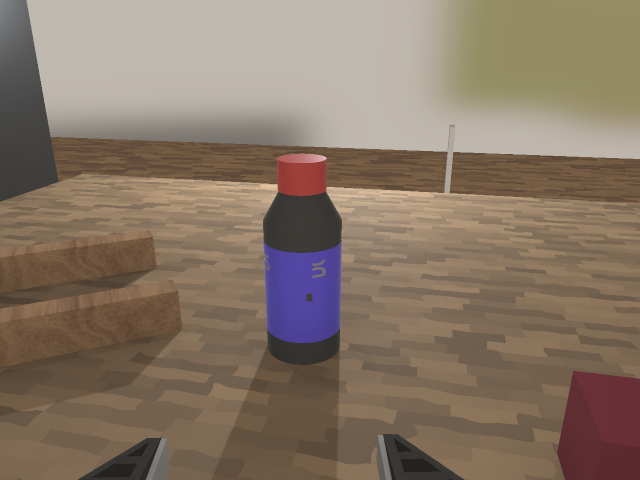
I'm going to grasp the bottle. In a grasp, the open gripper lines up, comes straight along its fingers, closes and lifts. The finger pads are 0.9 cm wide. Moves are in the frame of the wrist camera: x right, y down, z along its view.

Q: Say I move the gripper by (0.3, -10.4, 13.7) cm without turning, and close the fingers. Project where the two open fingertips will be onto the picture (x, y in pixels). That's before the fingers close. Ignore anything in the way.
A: (248, 154) and (354, 153)

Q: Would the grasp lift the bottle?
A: No.

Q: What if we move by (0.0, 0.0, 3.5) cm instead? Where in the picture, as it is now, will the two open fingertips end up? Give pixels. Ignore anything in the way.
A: (199, 408) and (365, 406)

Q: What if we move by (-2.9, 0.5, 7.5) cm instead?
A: (153, 388) and (289, 386)

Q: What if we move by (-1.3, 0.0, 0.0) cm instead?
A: (120, 451) and (329, 447)

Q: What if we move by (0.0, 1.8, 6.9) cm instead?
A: (218, 424) and (358, 422)
